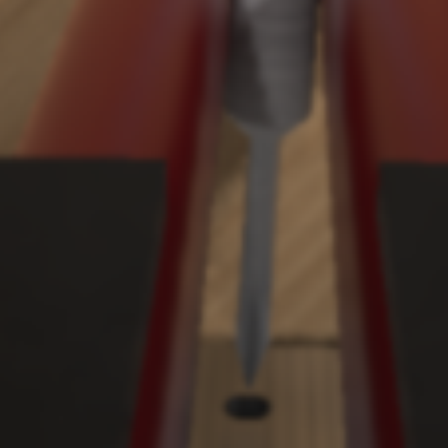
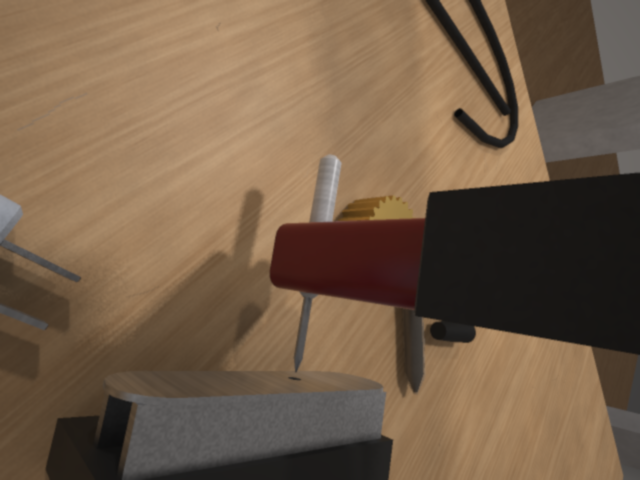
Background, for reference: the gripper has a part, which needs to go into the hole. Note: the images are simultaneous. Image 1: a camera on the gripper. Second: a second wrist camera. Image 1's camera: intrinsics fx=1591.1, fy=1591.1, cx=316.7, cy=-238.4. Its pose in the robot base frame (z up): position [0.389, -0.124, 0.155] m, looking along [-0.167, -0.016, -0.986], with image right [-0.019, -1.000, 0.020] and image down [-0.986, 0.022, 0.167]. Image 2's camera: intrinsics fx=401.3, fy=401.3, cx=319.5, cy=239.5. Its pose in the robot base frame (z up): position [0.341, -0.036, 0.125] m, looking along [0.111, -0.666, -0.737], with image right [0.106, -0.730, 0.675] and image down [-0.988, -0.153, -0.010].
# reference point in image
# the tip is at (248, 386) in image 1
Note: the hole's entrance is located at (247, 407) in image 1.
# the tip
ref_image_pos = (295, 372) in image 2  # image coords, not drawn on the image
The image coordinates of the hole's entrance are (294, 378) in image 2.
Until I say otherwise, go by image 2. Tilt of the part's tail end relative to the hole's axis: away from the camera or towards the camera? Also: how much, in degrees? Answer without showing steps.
Away, 2 degrees
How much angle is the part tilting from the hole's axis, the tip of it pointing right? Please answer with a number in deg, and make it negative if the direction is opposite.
0
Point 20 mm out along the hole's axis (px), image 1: (256, 190)
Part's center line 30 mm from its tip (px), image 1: (271, 53)
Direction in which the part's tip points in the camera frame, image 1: [-0.07, 0.99, 0.15]
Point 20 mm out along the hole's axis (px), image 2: (305, 313)
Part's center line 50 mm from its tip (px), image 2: (321, 217)
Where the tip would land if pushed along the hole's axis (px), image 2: (294, 378)
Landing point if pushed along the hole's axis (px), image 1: (248, 407)
